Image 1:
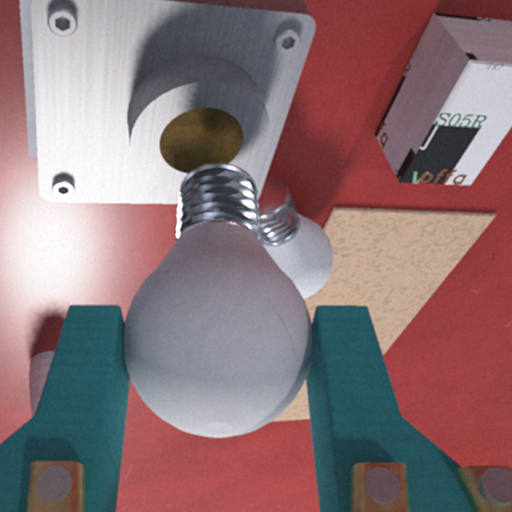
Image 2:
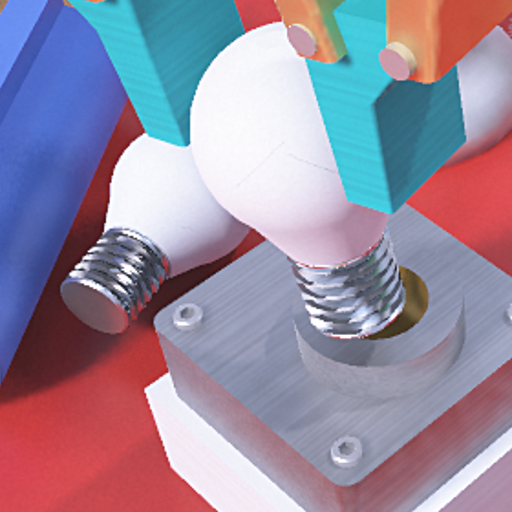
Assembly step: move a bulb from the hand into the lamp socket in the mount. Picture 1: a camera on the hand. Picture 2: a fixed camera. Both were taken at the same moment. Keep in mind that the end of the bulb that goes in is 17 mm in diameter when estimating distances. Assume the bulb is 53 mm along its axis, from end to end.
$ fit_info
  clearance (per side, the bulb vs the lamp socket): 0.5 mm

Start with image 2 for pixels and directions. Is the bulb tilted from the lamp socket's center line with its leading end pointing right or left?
Right
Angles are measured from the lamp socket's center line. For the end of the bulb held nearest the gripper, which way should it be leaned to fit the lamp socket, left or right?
right
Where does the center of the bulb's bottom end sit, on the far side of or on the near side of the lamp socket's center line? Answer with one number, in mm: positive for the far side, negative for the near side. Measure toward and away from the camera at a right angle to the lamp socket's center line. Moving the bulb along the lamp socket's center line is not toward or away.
-7.1
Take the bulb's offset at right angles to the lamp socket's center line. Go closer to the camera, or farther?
Farther.
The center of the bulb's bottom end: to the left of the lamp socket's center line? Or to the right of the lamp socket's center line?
Left
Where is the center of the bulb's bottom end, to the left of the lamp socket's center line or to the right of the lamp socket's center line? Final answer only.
Left
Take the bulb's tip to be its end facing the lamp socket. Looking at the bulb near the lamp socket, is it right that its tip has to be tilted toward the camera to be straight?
No
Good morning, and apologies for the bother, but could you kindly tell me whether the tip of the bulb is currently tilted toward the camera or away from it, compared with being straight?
Toward
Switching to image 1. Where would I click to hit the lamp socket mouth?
(201, 142)
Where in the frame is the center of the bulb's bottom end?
(218, 190)
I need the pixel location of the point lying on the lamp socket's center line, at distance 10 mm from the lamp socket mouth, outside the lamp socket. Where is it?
(209, 175)
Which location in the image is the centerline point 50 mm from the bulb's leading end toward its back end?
(217, 408)
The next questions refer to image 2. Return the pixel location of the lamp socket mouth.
(378, 300)
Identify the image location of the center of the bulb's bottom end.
(358, 306)
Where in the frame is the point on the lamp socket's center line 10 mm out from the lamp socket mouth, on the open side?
(372, 261)
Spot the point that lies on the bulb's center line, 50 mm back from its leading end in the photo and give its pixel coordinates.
(278, 59)
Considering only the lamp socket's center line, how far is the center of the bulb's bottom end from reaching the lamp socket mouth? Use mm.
7.1 mm
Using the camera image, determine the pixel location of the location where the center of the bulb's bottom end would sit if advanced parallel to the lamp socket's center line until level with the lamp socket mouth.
(362, 333)
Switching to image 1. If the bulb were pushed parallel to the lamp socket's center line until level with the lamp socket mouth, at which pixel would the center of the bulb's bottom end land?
(213, 167)
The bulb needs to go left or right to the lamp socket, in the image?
Left
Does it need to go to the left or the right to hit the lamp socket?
left
